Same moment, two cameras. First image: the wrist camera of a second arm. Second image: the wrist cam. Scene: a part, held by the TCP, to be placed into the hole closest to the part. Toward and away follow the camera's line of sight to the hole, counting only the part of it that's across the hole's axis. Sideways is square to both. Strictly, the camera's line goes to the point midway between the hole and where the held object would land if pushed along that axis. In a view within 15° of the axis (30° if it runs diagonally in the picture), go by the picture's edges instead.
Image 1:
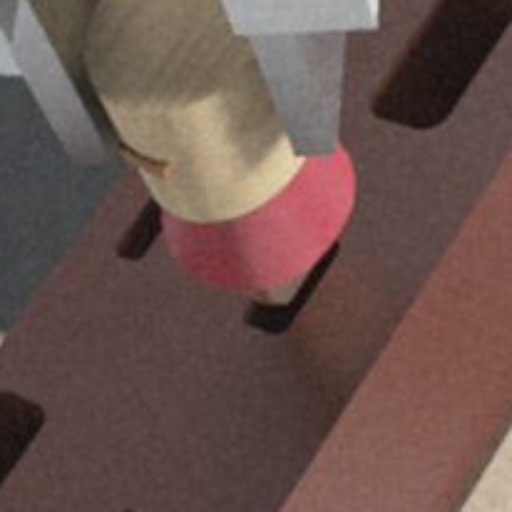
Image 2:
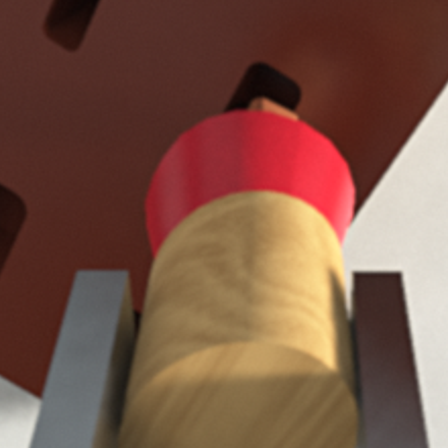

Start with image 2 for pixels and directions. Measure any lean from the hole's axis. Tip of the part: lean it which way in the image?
Right
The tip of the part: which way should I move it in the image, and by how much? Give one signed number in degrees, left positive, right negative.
-12°
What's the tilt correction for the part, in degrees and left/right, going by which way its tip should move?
12° right
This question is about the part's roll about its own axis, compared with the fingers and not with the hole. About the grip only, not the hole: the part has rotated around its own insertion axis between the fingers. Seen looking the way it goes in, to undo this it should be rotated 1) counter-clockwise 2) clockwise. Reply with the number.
1
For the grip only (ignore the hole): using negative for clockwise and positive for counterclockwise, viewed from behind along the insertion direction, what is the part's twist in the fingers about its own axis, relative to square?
-29°
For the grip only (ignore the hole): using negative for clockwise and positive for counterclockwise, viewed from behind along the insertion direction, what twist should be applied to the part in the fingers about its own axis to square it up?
29°
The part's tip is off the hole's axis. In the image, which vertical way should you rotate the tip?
Down
